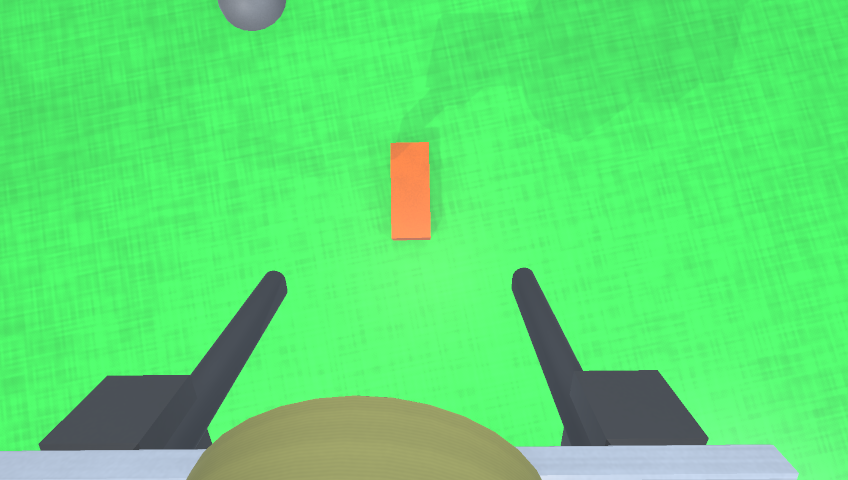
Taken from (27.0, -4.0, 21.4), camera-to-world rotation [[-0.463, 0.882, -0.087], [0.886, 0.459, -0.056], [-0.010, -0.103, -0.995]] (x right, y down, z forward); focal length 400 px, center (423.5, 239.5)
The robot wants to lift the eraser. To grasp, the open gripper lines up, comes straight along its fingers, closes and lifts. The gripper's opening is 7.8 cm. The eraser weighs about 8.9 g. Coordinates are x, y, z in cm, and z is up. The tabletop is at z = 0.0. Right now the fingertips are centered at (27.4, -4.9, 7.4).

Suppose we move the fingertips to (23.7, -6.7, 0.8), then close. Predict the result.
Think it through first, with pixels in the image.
Open fingertips: (336, 204) and (485, 201)
Their height above the table: 0.8 cm
Way in: clear.
The fingers overlap it by 0.7 cm from their tips.
Width at the pads: 1.9 cm
Once gripped, the pads press on it head-on.
Weight: about 8.9 g
Center of mass: (410, 191)
The pads can hold that.
Answer: It's held firmly, and lifts cleanly.
